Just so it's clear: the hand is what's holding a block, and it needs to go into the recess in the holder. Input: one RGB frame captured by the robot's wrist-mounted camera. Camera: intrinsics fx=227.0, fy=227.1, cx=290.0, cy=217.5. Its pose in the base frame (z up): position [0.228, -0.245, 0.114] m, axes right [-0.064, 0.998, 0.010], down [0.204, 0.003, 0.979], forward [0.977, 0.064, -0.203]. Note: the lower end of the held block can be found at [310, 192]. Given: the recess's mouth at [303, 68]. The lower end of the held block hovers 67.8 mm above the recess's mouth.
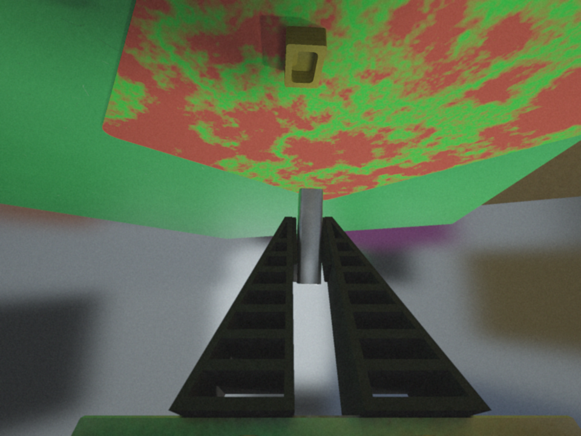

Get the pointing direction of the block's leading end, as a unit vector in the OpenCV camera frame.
[0.04, -0.99, 0.10]

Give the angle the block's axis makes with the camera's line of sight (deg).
78°

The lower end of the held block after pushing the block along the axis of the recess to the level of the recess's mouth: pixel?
[306, 77]

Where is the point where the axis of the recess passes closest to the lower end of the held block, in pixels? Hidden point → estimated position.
[306, 188]

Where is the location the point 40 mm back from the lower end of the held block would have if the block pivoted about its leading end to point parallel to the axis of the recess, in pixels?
[312, 274]

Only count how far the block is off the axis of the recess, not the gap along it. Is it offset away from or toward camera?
Away

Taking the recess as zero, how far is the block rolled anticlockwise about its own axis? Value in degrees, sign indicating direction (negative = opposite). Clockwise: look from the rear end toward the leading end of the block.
4

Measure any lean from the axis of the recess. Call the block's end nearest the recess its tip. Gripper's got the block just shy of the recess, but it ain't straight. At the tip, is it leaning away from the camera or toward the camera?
Toward

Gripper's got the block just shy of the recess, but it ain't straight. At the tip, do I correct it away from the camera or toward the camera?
Away

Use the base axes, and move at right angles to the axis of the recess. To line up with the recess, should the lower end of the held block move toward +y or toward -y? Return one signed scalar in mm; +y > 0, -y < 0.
-2

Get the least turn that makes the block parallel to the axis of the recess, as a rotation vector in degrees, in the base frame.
[-2, -6, 0]

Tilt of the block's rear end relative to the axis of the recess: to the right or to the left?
left

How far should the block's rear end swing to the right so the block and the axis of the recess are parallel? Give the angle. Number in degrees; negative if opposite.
3

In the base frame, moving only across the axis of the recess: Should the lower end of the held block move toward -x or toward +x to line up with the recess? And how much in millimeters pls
-x, 6 mm

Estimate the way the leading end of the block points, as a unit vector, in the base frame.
[-0.11, 0.04, -0.99]

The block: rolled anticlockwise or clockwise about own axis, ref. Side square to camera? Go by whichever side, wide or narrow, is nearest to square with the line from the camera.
clockwise
